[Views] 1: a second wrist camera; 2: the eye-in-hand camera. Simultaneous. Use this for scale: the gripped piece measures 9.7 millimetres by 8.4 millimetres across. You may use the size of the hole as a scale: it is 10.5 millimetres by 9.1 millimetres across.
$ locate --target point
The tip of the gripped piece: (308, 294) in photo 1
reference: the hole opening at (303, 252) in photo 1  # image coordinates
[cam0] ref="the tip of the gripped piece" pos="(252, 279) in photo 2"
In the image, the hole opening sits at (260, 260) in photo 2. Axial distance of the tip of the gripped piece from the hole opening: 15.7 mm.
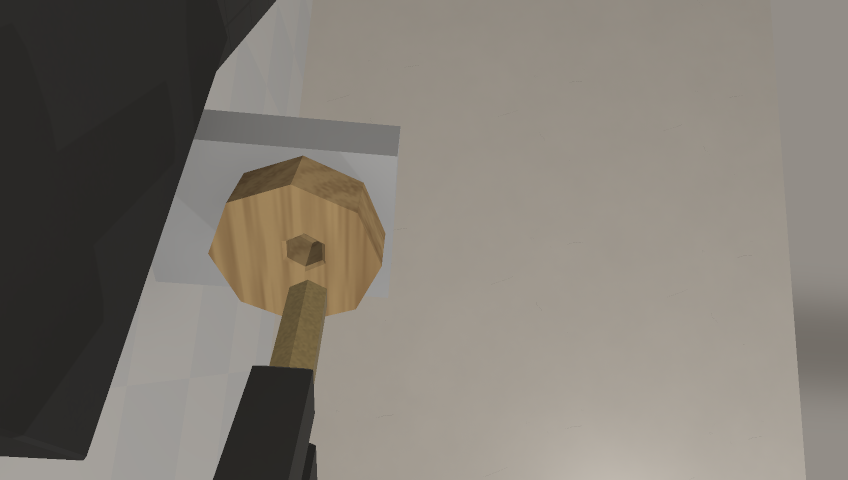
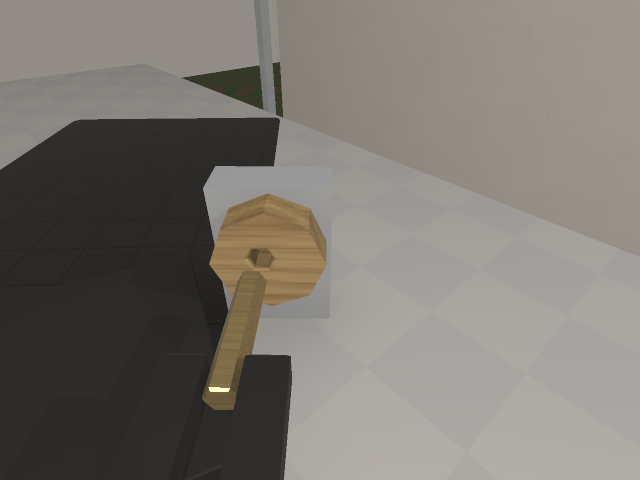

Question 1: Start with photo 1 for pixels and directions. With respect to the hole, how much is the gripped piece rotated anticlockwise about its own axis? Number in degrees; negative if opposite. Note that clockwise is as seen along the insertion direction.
0

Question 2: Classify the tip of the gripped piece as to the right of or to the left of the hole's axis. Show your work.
Tip at (308, 294), hole at (303, 252)
Gap along the axis ≈ 15.7 mm
Pushed straight in, it lands at (320, 253)
Its miss has a component of 15.9 px to the right
Scale that way ≈ 3.99 px/mm
Offset = 15.9 / 3.99 = 4.0 mm
Final answer: Right

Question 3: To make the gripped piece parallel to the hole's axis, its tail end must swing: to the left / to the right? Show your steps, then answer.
Tip at (308, 294)
20 mm back along its center line: (295, 359)
If it were straight, that would be at (291, 359)
The difference has a component of 4.1 px to the right
At about 5.05 px/mm, that's 4.1 / 5.05 = 0.8 mm
Its tail end leans asin(0.8 / 20) = 2° that way, so its tip points to the left
Final answer: Left
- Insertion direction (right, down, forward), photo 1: [0.00, -0.59, 0.81]
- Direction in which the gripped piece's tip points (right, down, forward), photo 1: [-0.04, -0.59, 0.81]
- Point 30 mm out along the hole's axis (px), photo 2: (246, 320)
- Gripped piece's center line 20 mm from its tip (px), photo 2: (241, 323)
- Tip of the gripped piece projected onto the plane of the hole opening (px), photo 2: (259, 251)

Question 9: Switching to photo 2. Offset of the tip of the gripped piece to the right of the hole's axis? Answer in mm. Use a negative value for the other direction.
-1.1

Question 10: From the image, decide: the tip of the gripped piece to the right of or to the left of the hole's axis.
Left
